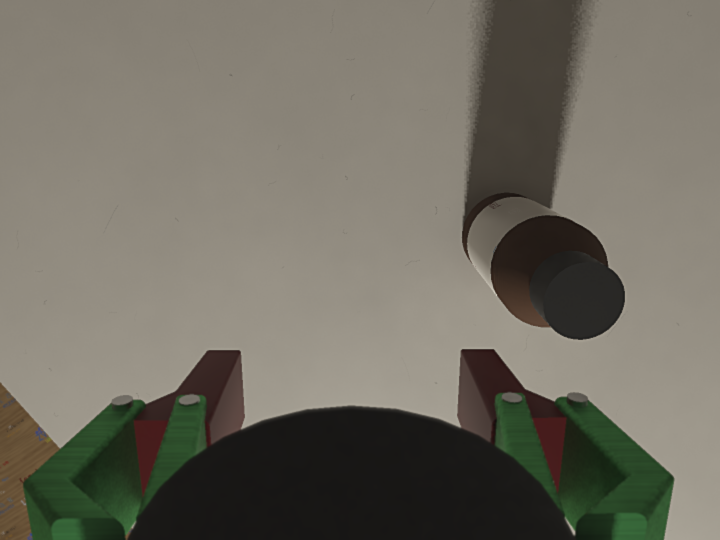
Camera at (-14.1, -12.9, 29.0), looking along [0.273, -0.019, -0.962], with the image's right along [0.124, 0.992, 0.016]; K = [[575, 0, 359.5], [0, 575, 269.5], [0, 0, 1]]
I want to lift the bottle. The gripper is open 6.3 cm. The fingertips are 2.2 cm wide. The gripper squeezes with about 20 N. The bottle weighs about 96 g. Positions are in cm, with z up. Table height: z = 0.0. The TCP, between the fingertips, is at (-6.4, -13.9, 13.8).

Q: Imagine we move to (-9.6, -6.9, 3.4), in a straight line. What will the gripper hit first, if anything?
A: The bottle

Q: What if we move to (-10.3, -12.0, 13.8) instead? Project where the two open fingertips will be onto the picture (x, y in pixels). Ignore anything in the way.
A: (284, 248) and (515, 248)

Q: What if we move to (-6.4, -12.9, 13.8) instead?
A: (275, 381) and (491, 380)

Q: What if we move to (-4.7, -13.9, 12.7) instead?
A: (258, 419) and (457, 418)

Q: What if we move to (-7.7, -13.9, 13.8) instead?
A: (235, 345) and (455, 344)

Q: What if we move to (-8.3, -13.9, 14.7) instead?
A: (223, 338) and (459, 336)

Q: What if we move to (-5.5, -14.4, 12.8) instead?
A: (238, 396) and (439, 395)
